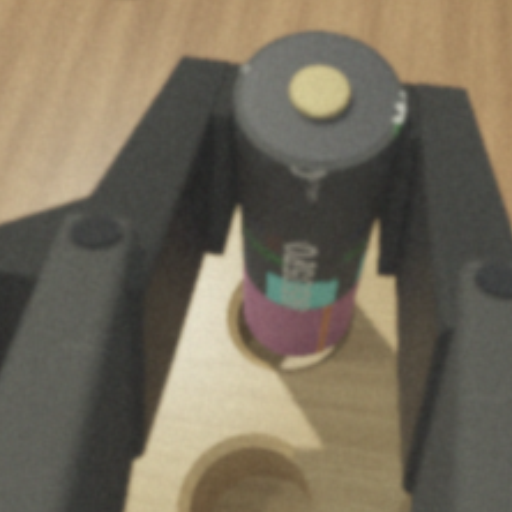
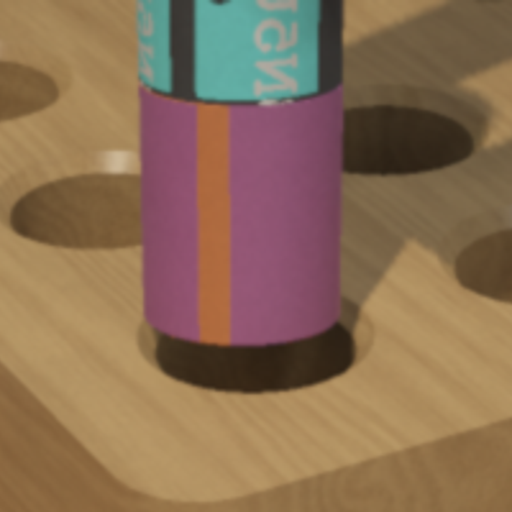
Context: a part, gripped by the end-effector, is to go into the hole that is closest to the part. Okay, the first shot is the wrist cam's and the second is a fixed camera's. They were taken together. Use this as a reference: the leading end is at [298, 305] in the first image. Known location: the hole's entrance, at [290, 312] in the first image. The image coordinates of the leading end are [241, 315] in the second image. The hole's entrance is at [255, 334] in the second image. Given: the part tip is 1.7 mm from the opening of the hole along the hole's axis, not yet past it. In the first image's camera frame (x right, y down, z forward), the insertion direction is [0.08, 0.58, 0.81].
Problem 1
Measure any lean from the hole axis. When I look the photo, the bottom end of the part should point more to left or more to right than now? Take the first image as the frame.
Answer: right
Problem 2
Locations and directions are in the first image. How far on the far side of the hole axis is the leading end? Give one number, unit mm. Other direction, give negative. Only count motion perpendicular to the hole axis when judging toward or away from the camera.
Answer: +0.2
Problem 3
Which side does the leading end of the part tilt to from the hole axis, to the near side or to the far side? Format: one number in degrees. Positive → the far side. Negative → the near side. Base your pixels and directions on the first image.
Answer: +8
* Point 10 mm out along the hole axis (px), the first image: [285, 287]
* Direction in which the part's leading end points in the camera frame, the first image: [-0.03, 0.48, 0.88]
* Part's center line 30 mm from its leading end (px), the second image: [240, 30]
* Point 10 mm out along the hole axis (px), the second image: [253, 249]
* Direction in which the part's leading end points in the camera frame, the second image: [-0.01, 0.87, 0.49]
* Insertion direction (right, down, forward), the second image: [0.01, 0.78, 0.63]
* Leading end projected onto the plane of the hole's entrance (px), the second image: [242, 330]
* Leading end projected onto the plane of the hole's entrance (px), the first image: [298, 309]
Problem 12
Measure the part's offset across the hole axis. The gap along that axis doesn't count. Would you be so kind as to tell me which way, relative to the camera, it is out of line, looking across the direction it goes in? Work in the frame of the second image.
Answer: Away from the camera
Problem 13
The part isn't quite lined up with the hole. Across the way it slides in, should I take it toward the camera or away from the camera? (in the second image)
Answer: toward
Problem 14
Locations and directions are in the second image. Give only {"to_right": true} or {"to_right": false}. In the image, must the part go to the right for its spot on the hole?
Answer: {"to_right": true}
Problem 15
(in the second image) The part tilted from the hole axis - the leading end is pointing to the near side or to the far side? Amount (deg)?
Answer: Near side, 9°
